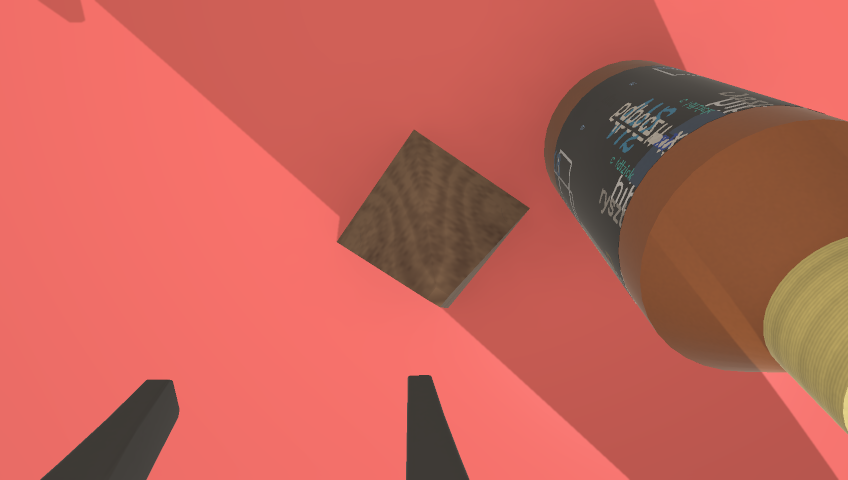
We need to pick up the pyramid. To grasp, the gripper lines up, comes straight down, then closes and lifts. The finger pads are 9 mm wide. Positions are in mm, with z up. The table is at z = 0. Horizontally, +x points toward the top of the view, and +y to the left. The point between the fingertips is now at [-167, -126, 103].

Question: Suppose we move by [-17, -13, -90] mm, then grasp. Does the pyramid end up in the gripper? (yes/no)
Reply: no

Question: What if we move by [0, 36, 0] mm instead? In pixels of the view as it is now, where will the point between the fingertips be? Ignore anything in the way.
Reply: [99, 395]

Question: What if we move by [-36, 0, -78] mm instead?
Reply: [348, 325]
